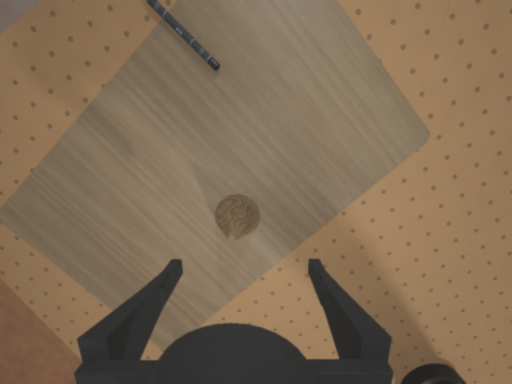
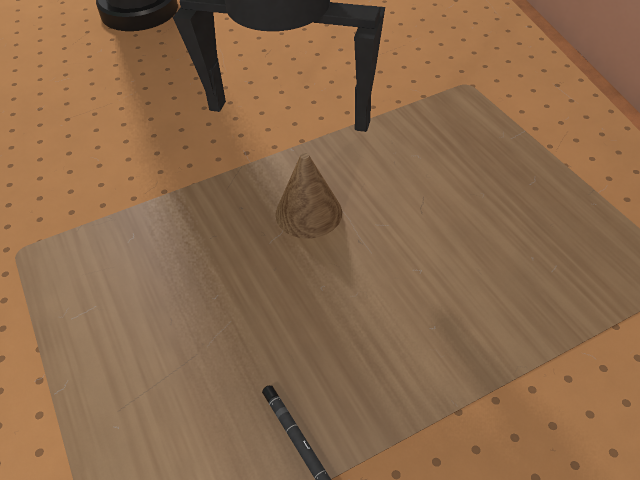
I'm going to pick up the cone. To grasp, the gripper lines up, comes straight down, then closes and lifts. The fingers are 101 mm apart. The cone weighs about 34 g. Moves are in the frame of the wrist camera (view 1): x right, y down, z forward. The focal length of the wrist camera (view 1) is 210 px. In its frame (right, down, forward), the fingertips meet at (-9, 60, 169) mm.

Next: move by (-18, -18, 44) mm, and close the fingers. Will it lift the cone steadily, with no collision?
Yes.
